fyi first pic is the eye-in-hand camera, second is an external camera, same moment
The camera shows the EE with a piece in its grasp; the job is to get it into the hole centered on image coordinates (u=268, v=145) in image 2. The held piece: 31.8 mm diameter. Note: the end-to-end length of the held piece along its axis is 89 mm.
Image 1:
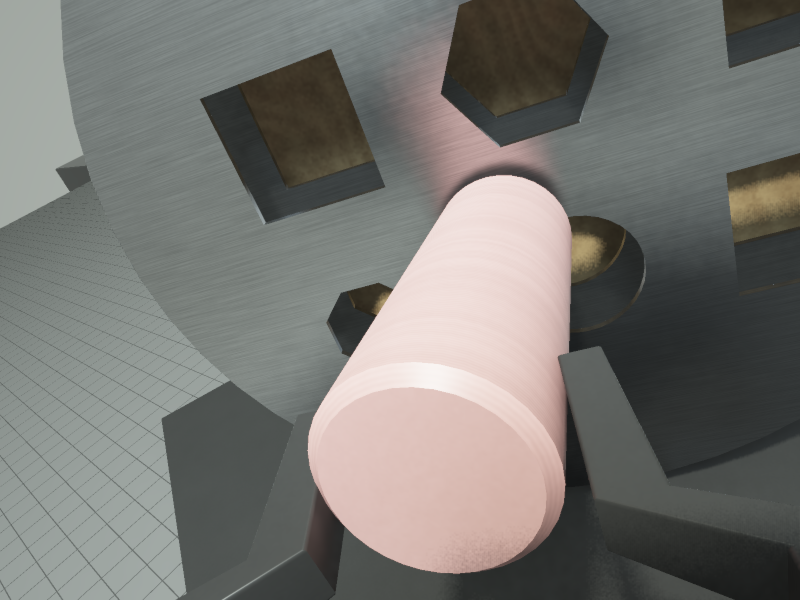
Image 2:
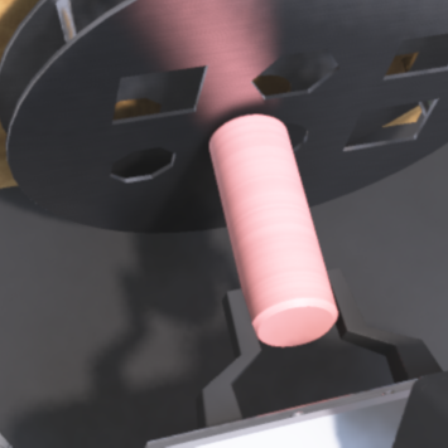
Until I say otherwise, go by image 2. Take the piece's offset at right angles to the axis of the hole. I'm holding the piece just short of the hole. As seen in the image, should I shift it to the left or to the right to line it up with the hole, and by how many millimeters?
To the right, 7.2 mm

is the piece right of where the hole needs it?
no

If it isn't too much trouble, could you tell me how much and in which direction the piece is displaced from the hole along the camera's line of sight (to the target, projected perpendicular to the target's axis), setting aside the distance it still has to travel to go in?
21.7 mm toward the camera

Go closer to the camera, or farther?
Farther.

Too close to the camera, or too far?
Too close.

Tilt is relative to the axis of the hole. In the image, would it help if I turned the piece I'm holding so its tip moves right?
No

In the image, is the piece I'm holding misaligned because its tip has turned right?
Yes

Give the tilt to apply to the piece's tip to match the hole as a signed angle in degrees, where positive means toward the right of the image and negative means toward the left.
-3°

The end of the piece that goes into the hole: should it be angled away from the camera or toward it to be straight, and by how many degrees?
Toward the camera, 10°
